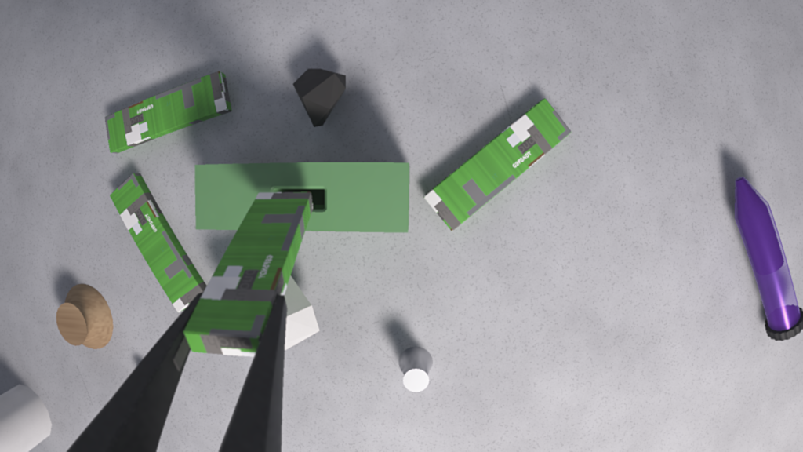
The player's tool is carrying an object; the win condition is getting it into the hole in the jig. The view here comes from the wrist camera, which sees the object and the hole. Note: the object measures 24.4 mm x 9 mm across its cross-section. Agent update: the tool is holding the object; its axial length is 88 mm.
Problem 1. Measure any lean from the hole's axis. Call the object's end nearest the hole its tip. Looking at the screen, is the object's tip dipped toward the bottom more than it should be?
No
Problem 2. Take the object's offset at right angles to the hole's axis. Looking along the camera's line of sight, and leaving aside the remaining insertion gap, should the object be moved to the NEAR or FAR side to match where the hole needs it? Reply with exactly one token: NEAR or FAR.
NEAR
